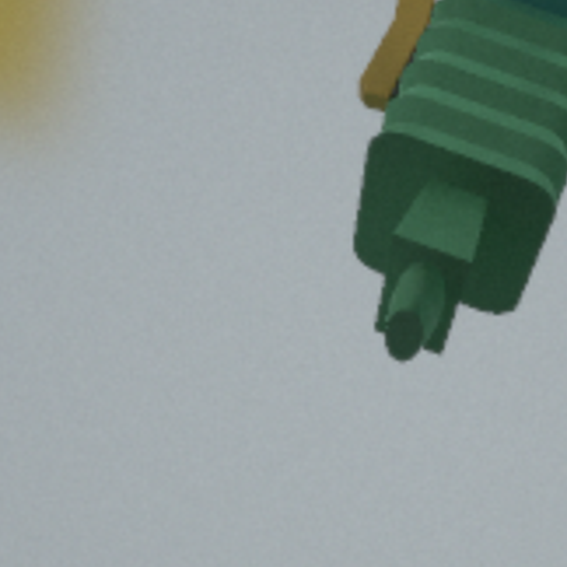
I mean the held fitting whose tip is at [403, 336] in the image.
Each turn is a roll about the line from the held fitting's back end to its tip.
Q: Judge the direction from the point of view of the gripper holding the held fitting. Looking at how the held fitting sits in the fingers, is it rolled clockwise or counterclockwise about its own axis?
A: Counterclockwise
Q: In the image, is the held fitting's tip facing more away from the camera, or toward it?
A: Toward
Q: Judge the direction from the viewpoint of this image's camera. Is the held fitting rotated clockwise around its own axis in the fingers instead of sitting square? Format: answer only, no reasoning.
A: Yes
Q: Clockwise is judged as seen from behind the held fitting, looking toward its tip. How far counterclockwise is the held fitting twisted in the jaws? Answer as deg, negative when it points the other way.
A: 6
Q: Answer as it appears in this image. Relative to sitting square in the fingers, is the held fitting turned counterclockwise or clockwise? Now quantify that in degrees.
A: Clockwise, 6°
